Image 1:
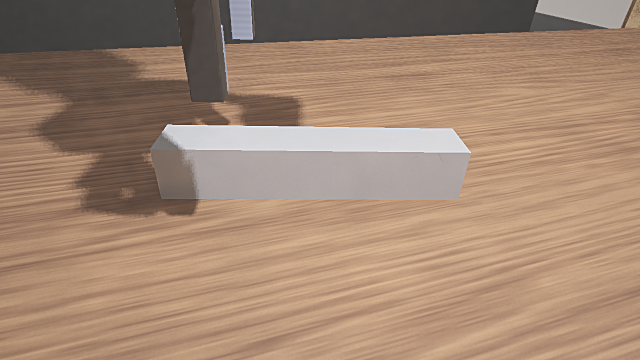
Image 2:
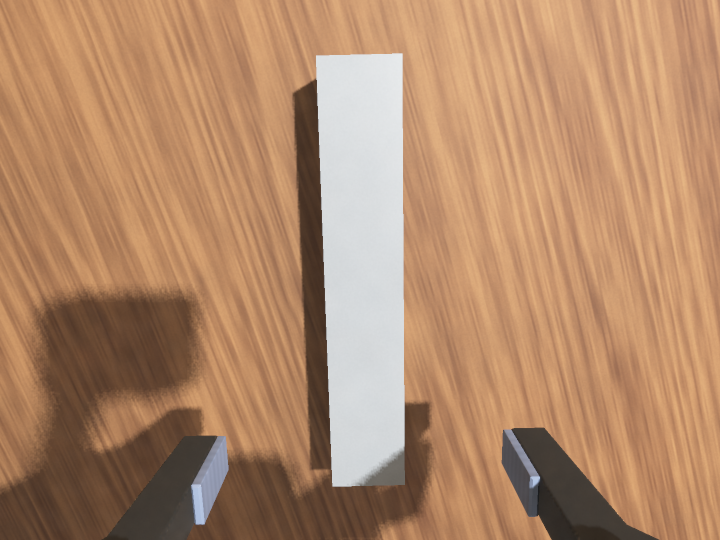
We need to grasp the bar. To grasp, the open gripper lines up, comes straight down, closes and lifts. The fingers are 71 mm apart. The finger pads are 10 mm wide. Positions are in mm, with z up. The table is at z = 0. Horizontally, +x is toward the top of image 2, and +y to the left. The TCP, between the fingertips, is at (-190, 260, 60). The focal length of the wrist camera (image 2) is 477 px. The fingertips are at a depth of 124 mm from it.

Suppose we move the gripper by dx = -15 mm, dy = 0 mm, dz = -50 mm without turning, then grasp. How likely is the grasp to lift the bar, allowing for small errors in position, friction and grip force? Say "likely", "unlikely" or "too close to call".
likely

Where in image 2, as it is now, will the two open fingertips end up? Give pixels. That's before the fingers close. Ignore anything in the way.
(267, 413) and (460, 409)

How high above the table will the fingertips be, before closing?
10 mm

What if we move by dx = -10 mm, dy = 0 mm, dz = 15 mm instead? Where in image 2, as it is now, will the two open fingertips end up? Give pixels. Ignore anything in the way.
(213, 528) and (517, 521)

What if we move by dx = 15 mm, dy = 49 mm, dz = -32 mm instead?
(96, 354) and (319, 349)
